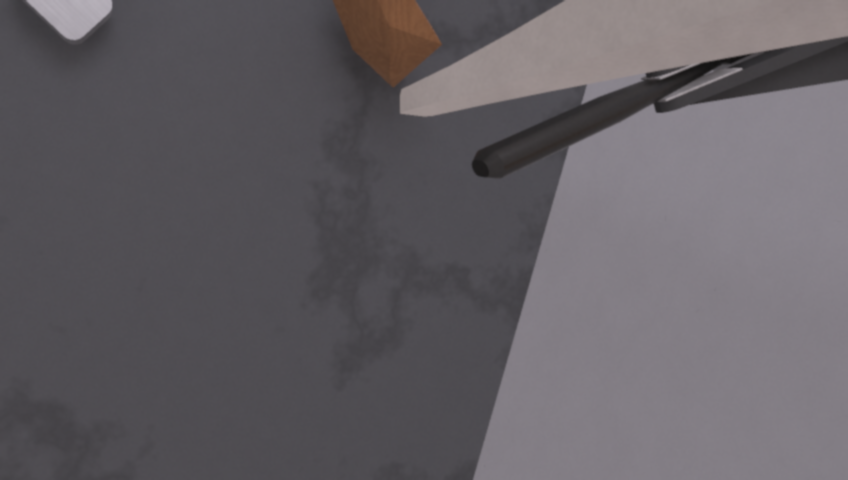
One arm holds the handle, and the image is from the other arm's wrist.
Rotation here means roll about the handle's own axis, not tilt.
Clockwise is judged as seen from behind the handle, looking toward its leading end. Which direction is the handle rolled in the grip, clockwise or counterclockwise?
Counterclockwise
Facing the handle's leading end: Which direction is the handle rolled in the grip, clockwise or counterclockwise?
Clockwise
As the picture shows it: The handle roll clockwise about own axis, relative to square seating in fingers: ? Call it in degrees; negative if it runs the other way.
6.7
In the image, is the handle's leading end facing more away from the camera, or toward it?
Toward
